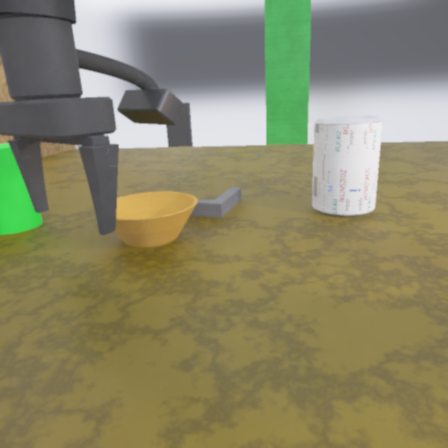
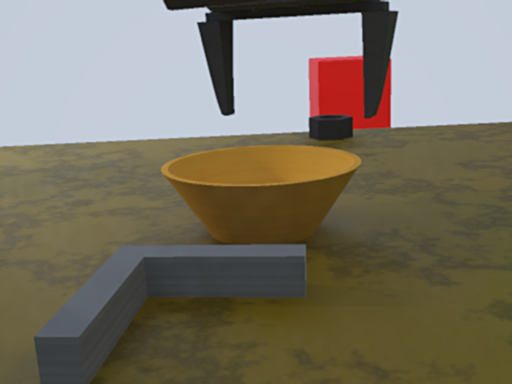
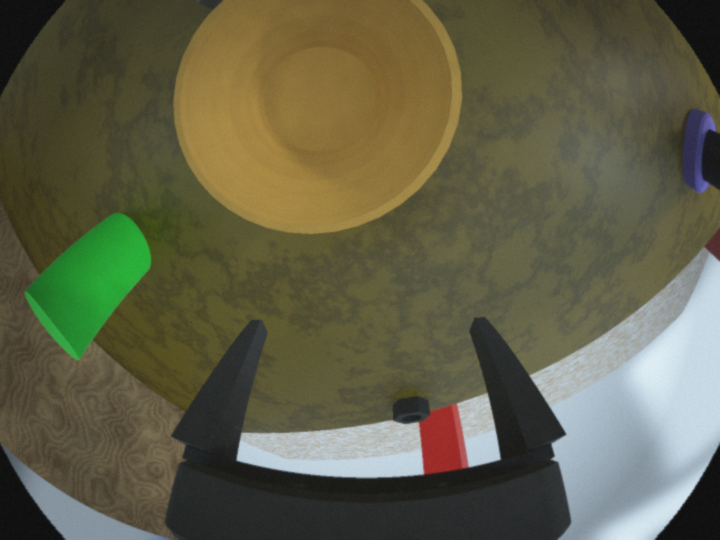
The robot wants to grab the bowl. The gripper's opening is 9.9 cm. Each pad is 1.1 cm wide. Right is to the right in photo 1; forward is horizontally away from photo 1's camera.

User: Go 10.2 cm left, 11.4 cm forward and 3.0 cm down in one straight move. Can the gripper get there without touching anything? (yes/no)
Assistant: no
